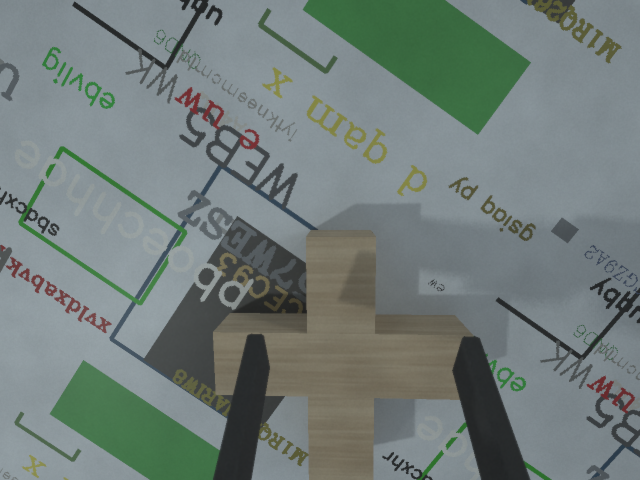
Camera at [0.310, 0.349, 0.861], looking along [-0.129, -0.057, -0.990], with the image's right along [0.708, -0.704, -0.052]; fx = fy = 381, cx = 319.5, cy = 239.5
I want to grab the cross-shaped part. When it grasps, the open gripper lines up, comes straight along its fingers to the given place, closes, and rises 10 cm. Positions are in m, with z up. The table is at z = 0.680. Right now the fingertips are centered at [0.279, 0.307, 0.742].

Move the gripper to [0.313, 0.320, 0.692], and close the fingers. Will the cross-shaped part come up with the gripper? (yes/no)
no
